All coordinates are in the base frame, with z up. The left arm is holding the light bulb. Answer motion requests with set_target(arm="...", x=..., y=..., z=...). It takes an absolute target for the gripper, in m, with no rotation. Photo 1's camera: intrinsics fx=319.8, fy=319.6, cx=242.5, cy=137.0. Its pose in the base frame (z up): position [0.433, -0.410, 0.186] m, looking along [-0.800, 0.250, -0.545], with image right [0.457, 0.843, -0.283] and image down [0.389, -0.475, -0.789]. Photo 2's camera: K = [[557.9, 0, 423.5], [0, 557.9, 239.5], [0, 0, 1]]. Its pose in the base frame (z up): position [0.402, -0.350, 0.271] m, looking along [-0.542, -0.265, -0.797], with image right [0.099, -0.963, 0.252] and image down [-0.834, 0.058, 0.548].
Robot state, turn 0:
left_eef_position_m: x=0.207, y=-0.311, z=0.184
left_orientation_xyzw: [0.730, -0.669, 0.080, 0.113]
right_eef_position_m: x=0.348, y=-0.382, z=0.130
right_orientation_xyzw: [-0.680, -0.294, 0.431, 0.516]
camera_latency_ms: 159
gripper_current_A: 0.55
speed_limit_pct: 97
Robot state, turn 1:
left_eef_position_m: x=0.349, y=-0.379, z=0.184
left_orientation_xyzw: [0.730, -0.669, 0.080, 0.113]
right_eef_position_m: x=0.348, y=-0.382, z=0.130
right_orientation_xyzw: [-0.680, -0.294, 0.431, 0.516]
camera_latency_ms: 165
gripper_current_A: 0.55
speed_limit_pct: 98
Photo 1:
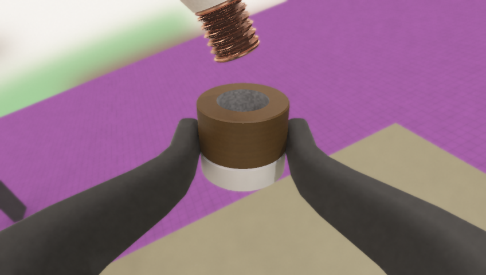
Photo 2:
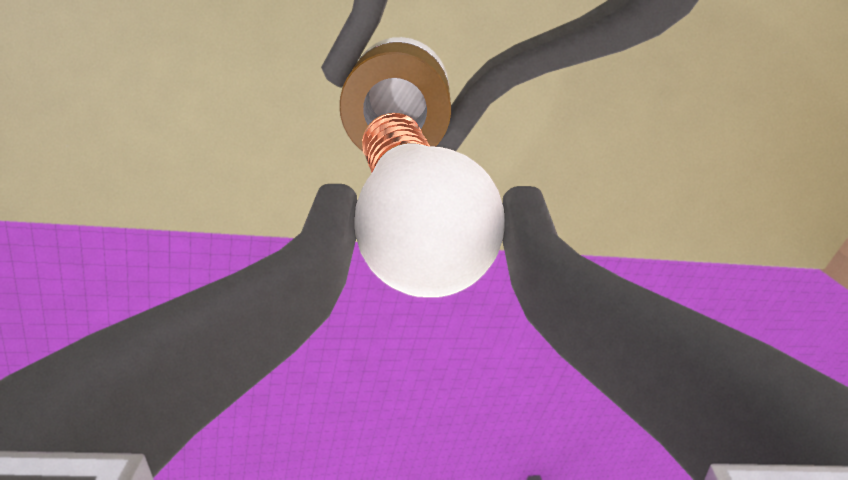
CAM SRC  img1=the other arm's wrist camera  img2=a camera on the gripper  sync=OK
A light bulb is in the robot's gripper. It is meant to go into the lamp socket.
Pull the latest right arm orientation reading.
[-0.680, -0.294, 0.431, 0.516]
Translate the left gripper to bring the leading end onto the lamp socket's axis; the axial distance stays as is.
set_target(arm="left", x=0.352, y=-0.379, z=0.184)
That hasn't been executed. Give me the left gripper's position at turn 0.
x=0.207, y=-0.311, z=0.184
